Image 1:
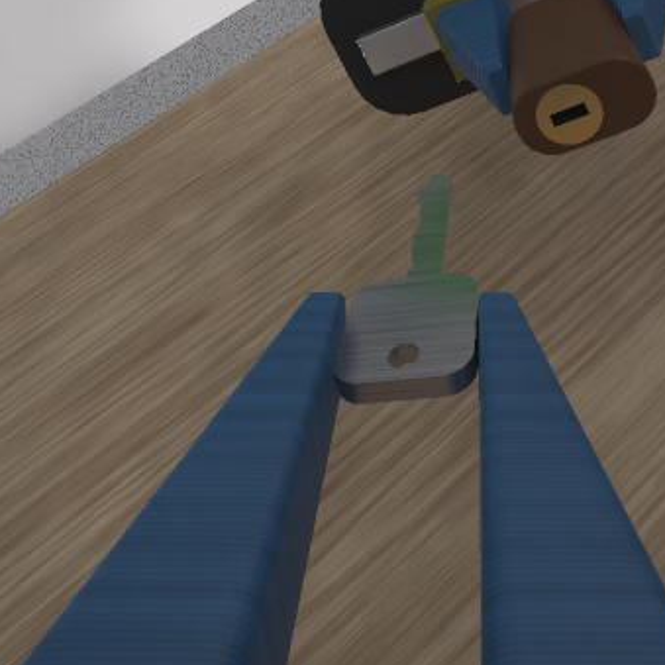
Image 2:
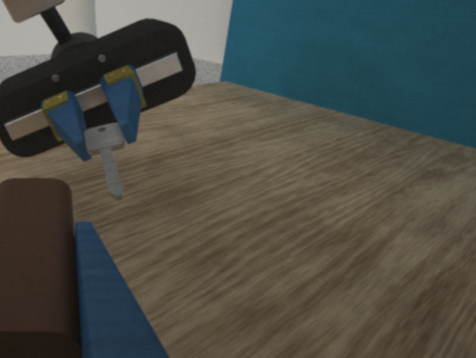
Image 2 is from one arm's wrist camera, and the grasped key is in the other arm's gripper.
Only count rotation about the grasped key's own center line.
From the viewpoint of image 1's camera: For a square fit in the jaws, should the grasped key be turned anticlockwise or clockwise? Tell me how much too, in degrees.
clockwise, 9°

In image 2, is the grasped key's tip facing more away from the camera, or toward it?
toward
